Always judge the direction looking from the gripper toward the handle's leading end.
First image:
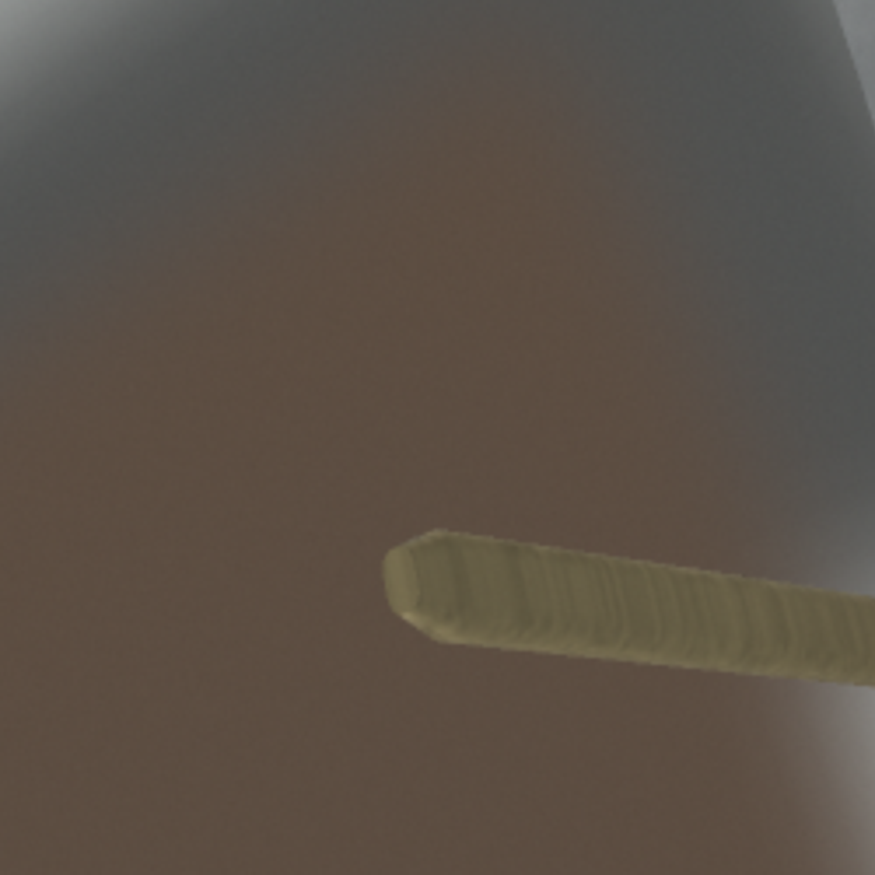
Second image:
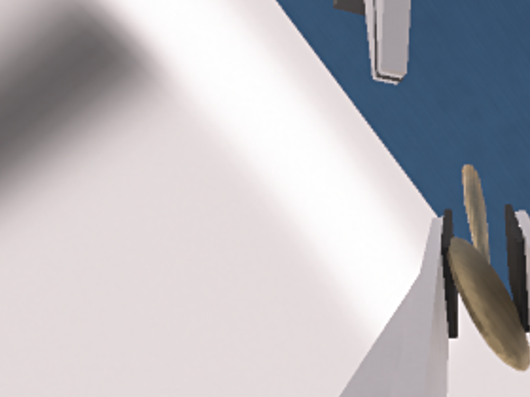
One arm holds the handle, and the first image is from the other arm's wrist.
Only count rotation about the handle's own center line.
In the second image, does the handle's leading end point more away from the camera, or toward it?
away
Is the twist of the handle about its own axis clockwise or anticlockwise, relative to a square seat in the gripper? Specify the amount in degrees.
anticlockwise, 31°
